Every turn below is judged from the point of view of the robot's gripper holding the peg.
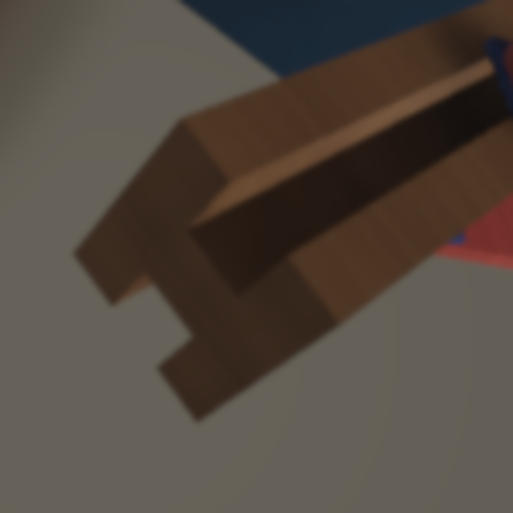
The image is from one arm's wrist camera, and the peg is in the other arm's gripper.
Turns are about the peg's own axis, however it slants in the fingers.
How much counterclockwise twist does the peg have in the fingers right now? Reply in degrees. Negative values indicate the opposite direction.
-4

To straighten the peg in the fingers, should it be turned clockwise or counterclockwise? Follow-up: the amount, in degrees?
Counterclockwise, 4°
